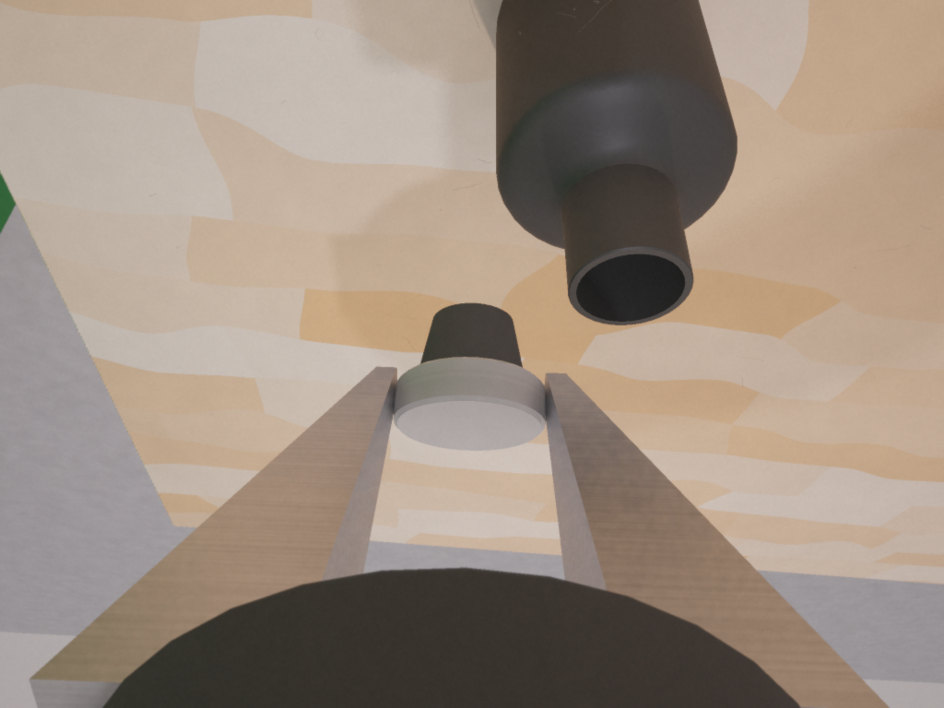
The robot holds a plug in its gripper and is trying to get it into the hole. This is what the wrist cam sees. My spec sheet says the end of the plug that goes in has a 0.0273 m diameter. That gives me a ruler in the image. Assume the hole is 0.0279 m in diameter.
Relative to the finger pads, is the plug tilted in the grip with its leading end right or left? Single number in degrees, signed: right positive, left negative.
0
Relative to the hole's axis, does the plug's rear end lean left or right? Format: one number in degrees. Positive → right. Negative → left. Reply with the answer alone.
-2
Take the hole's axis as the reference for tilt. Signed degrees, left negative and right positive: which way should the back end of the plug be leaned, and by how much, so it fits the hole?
+2°
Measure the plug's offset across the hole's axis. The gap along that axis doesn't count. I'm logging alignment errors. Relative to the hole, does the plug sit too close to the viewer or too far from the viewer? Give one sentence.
It sits too far from the viewer.
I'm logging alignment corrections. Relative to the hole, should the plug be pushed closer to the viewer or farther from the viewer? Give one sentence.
It should be pushed closer to the viewer.
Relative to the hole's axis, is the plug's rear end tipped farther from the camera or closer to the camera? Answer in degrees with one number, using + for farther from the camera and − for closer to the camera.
8
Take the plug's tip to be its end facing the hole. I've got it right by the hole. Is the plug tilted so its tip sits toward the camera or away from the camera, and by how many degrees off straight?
Tip toward the camera, 8°
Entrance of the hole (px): (630, 289)
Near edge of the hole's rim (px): (633, 254)
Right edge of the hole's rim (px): (684, 286)
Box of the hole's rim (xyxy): [576, 254, 685, 321]
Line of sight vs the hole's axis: 52 degrees
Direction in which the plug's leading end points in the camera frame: [0.03, -0.90, 0.44]
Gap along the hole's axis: 4 mm
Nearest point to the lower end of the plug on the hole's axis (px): (631, 303)
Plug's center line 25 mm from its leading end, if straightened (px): (471, 403)
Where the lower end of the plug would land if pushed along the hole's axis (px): (473, 309)
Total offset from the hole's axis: 42 mm
